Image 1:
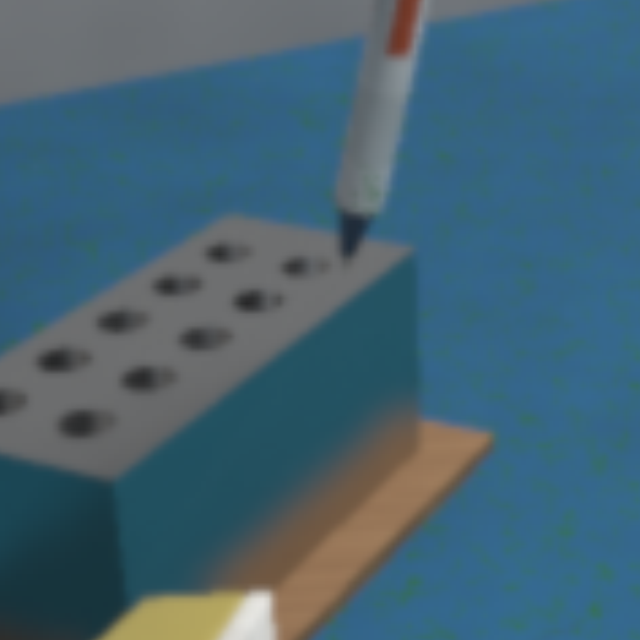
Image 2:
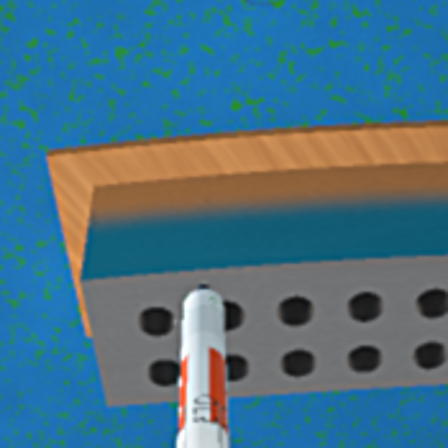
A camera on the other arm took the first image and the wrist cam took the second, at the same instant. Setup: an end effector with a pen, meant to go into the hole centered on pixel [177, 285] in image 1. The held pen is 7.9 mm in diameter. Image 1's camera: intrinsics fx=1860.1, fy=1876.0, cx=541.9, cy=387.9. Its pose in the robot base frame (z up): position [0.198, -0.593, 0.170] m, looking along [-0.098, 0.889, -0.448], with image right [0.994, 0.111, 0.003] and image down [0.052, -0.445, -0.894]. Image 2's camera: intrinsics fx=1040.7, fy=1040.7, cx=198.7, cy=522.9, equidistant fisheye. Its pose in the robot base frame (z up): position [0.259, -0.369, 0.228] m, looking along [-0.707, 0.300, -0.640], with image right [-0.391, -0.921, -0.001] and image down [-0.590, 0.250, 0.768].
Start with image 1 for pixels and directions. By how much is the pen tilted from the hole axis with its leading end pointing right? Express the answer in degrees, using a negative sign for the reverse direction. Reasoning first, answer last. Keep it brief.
Leading end at (343, 270)
30 mm back along its center line: (378, 107)
If it were straight, that would be at (335, 92)
The difference has a component of 40.9 px right
At about 6.43 px/mm, that's 40.9 / 6.43 = 6.4 mm
Its rear end leans asin(6.4 / 30) = 12° that way, so its leading end points left
Answer: -12

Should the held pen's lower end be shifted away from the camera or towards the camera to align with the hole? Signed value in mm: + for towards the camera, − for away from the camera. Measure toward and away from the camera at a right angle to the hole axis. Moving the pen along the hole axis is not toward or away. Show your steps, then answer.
Image 1: leading end at (343, 270), hole at (177, 285)
Image 2: leading end at (203, 283), hole at (231, 368)
Let g be the gap along the axis, d the offset away from image 1's camera, and s the offset to the right in image 1
s ≈ 27.6 mm
In image 1 it looks 0.2 mm out along the axis: 0.92 g + 0.39 d - 0.02 s = 0.2
In image 2 it looks -5.3 mm across the axis (right is positive): -0.81 d - 0.59 s = -5.3
Solving: g = 6.6 mm, d = -13.6 mm
Answer: -13.6

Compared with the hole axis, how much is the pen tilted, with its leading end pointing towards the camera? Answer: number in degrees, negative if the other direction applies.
-10

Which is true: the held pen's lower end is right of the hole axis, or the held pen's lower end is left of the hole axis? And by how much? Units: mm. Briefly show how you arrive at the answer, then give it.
Leading end at (343, 270), hole at (177, 285)
Gap along the axis ≈ 6.5 mm
Pushed straight in, it lands at (345, 307)
Its miss has a component of 166.4 px right
Scale that way ≈ 6.03 px/mm
Offset = 166.4 / 6.03 = 27.6 mm
Answer: Right, 27.6 mm

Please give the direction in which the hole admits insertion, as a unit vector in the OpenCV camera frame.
[0.00, 0.89, 0.45]

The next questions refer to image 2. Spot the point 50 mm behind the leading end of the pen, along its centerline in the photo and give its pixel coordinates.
(203, 390)

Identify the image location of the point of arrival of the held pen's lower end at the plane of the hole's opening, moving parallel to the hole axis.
(203, 265)

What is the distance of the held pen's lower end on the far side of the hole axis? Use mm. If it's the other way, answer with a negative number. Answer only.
-30.2
